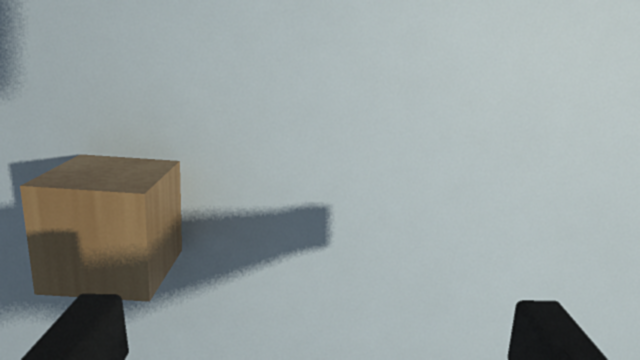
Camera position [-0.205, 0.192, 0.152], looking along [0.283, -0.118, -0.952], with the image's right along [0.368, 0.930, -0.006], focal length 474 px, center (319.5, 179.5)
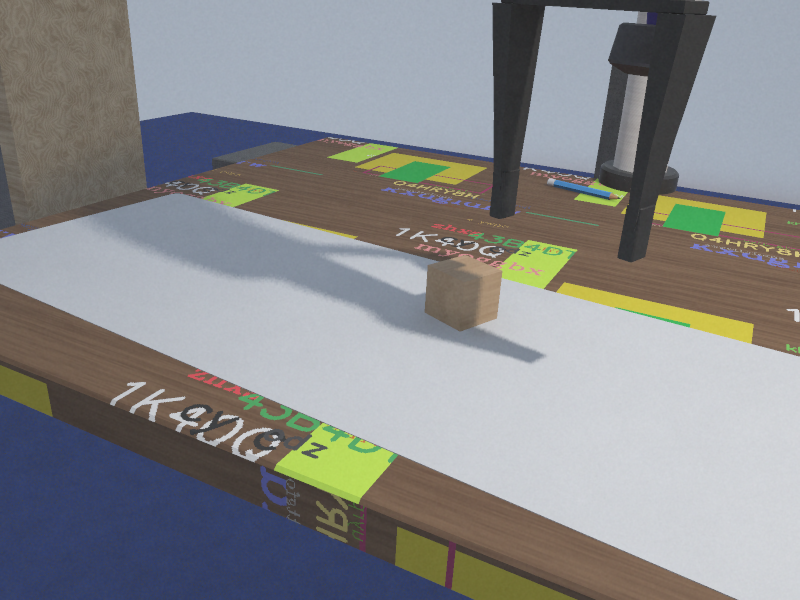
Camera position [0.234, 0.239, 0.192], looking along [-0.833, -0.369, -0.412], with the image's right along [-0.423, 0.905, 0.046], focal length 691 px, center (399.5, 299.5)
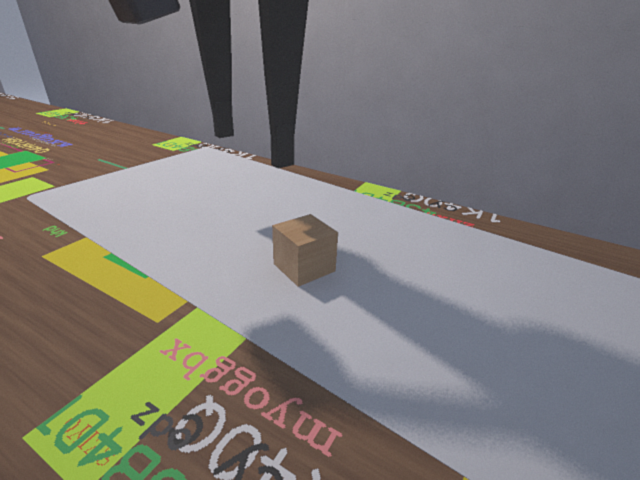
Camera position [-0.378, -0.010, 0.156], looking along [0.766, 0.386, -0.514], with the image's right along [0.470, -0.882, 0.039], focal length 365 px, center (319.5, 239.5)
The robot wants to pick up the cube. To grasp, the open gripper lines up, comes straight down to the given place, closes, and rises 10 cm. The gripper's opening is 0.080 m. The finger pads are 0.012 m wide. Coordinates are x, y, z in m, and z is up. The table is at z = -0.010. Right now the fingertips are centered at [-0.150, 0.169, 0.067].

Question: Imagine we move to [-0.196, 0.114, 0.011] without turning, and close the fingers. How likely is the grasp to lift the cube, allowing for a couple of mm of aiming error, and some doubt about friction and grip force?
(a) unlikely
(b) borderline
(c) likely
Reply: a

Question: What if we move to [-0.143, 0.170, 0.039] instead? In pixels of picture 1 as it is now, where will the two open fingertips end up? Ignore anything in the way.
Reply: [183, 280] and [481, 285]

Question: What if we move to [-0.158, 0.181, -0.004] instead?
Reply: [227, 172] and [460, 175]

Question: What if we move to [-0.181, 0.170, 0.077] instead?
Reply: [18, 209] and [490, 216]
